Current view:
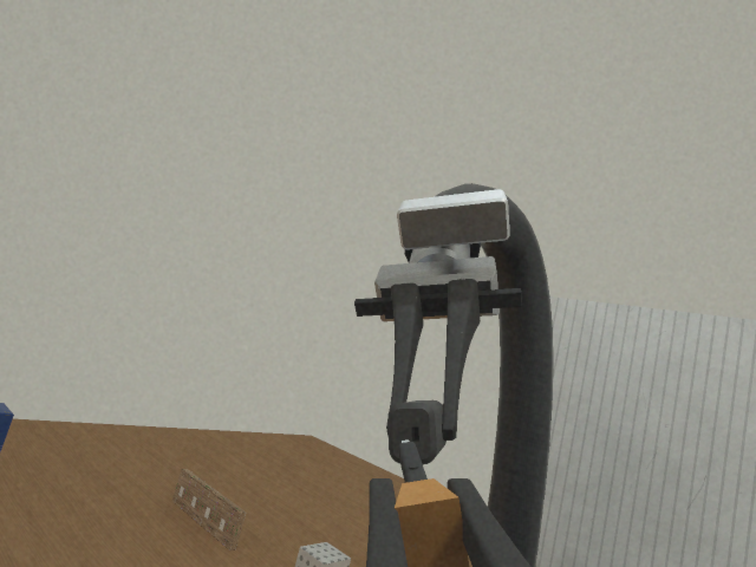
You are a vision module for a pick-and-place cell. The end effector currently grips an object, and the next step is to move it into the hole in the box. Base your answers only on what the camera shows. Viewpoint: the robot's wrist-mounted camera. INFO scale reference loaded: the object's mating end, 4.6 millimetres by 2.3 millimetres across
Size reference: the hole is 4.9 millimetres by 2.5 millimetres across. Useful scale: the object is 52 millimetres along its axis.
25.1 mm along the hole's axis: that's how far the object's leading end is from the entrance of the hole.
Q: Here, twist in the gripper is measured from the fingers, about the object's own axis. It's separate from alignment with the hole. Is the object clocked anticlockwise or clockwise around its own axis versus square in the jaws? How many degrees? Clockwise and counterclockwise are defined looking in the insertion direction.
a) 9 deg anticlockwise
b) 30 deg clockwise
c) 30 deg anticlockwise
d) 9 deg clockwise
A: a
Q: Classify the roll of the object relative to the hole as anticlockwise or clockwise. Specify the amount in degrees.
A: 6 deg anticlockwise
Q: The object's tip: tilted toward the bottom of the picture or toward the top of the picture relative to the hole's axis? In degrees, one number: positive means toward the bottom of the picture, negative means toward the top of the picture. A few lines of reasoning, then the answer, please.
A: Tip at (405, 446)
50 mm back along its center line: (430, 533)
If it were straight, that would be at (365, 474)
The difference has a component of 58.5 px toward the bottom of the picture
At about 5.4 px/mm, that's 58.5 / 5.4 = 10.8 mm
Its tail end leans asin(10.8 / 50) = 12° that way, so its tip points toward the top of the picture
So: -12
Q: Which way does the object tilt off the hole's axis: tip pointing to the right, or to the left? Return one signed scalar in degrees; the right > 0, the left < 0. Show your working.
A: Tip at (405, 446)
50 mm back along its center line: (430, 533)
If it were straight, that would be at (365, 474)
The difference has a component of 62.1 px to the right
At about 4.92 px/mm, that's 62.1 / 4.92 = 12.6 mm
Its tail end leans asin(12.6 / 50) = 15° that way, so its tip points to the left
So: -15
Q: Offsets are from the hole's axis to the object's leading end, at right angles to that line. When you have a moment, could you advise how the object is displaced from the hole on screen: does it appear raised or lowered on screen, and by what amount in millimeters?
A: Lowered, 1.4 mm
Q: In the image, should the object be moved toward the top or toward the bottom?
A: Top
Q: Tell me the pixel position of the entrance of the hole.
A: (415, 434)
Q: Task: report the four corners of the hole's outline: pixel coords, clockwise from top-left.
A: (411, 426), (418, 426), (419, 441), (412, 441)
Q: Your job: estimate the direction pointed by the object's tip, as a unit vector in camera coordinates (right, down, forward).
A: [-0.02, 0.02, 1.00]
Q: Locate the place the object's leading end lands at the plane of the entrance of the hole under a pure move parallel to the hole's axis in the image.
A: (417, 438)
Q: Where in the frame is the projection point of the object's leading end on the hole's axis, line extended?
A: (403, 441)
